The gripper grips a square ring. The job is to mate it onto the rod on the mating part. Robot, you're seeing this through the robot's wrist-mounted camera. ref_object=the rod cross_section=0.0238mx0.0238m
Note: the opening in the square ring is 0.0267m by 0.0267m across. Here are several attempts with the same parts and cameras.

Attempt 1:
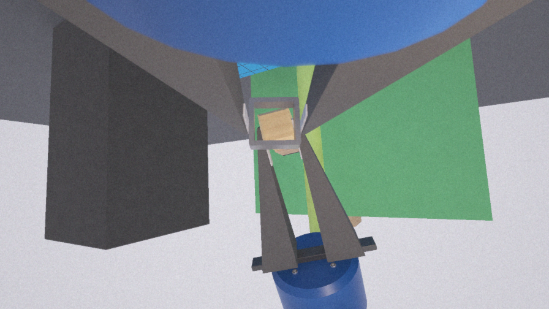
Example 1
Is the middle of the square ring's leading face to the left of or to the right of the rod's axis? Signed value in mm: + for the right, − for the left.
0.7
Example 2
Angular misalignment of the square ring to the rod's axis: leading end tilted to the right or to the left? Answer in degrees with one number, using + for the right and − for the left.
-9
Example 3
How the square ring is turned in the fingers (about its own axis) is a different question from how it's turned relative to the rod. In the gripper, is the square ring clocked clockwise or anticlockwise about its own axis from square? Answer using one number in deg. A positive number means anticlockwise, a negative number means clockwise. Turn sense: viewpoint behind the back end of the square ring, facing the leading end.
2
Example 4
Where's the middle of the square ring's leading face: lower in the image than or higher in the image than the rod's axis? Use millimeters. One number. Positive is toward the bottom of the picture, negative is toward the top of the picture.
2.3
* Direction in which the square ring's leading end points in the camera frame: [-0.01, 0.25, 0.97]

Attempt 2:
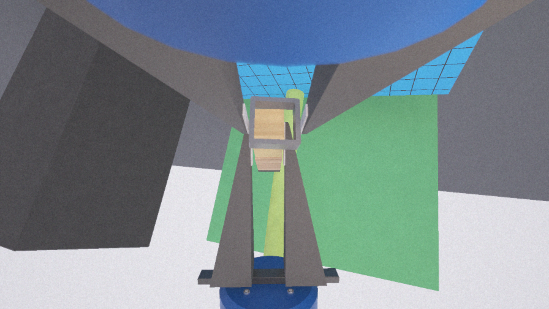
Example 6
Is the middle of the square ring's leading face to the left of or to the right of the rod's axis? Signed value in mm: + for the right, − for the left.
4.4
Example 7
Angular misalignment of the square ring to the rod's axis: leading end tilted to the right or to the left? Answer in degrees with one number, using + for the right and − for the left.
-5
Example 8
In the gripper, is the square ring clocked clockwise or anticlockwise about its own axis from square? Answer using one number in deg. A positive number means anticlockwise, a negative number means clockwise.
0
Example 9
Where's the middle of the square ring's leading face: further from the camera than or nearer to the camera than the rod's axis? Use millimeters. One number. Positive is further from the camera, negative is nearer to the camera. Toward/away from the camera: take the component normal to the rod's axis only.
-4.5
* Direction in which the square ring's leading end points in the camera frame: [-0.09, 0.30, 0.95]

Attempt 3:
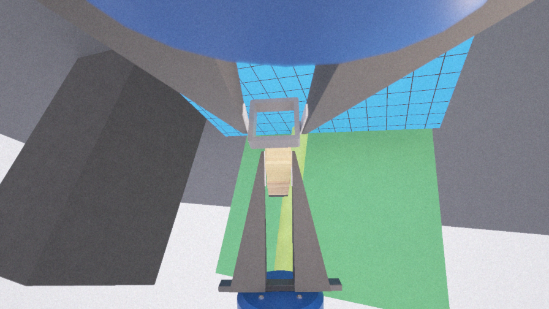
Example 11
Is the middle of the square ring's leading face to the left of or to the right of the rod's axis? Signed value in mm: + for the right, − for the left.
-1.9
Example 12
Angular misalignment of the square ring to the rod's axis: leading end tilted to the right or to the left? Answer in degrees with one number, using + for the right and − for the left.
5
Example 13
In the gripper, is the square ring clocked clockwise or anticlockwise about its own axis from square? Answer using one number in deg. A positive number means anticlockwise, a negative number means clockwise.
-1
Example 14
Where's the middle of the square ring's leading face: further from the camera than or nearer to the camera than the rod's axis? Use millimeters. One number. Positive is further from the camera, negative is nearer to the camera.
-4.8
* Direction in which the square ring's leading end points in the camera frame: [0.10, 0.46, 0.88]

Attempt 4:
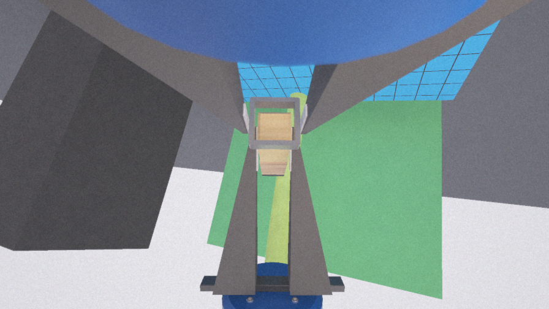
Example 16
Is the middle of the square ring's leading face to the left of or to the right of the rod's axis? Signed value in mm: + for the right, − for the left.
0.0
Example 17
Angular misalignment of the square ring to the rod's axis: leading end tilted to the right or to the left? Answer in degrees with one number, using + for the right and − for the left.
0
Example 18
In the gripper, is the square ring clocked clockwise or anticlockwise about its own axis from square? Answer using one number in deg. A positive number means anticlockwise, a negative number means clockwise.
0
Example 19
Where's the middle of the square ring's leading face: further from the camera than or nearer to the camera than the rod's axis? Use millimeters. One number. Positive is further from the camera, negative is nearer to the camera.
0.0
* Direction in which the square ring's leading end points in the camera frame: [-0.01, 0.25, 0.97]

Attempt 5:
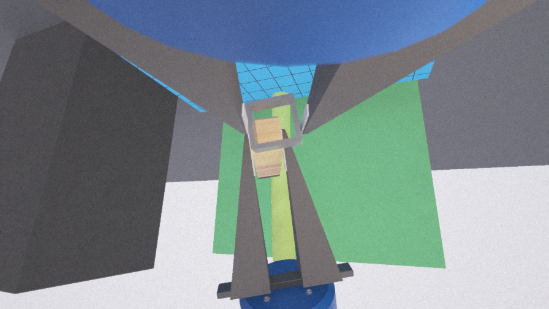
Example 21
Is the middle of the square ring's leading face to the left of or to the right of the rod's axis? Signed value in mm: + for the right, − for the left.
7.1
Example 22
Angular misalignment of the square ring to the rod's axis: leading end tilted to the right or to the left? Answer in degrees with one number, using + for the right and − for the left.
9
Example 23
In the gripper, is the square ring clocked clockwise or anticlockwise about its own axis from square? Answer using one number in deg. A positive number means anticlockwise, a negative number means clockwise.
9
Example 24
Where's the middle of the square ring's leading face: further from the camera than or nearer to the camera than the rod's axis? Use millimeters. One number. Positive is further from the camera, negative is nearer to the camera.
0.6
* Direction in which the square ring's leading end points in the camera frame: [0.15, 0.20, 0.97]

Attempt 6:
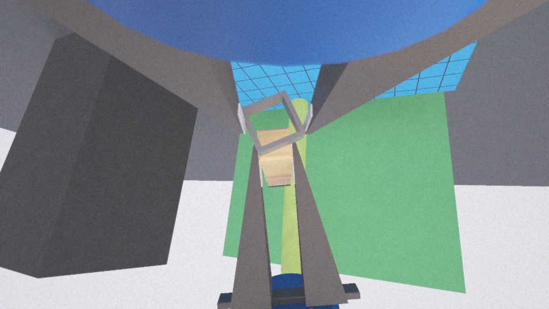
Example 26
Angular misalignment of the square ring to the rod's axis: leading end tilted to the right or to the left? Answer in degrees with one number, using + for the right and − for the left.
-3
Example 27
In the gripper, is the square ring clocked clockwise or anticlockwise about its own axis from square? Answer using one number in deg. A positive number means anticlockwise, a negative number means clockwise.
24
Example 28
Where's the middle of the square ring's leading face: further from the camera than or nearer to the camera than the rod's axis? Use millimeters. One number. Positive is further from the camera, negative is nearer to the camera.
9.7
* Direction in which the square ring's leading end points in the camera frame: [-0.01, 0.25, 0.97]
